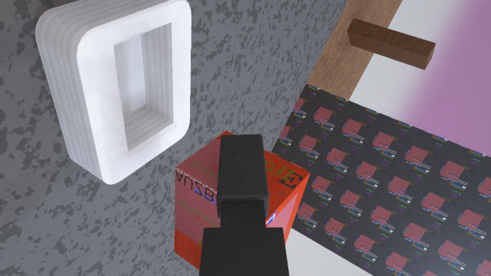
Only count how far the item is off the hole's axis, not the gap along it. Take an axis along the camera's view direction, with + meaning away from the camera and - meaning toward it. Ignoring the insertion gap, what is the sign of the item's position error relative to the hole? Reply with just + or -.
+
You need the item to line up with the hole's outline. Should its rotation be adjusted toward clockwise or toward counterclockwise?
It should be adjusted toward counterclockwise.
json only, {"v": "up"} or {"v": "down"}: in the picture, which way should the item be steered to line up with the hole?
{"v": "up"}
